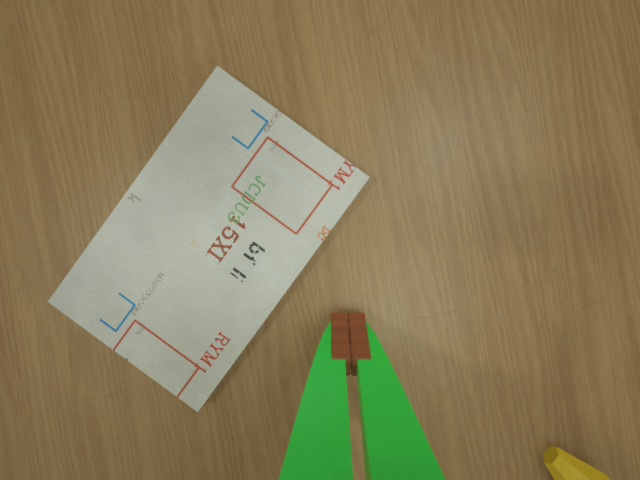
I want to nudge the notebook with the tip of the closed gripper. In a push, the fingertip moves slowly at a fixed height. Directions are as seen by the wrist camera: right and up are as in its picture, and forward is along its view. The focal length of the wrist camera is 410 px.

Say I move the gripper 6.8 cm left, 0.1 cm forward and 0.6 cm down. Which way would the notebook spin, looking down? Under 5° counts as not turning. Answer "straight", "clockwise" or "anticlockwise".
clockwise

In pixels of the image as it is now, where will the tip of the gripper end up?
(202, 332)
